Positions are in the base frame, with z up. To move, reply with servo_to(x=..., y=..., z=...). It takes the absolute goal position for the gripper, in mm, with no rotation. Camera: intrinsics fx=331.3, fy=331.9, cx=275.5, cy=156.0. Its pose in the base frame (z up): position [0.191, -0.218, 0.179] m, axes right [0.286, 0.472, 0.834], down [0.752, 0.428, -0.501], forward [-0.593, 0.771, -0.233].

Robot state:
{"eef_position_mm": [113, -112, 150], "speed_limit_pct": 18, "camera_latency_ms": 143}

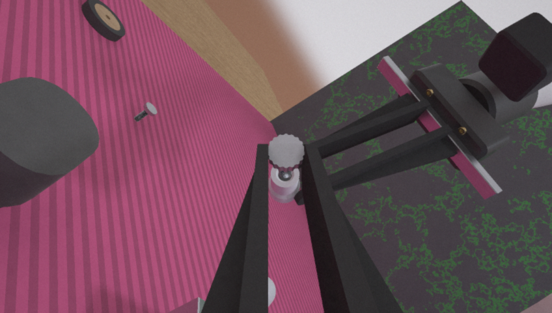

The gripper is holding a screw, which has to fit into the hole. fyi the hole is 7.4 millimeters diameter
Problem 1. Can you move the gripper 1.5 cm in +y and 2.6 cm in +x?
servo_to(x=139, y=-97, z=150)
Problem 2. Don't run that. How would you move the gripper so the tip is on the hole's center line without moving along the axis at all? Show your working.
Now at [113, -112, 150]
Move by [-8, 0, 4]
x: 113 - 8 = 105
y: -112 + 0 = -112
z: 150 + 4 = 154
=> servo_to(x=105, y=-112, z=154)
